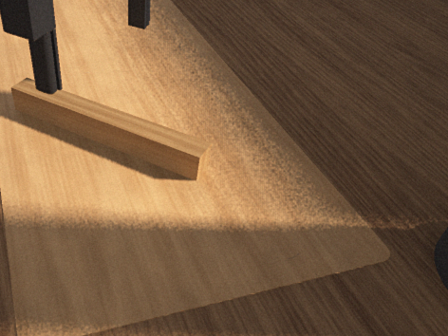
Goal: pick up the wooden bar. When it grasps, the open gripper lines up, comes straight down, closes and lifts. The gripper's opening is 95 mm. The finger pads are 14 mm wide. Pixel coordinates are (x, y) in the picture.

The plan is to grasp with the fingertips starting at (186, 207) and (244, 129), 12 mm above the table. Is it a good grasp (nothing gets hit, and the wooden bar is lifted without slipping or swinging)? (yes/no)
no
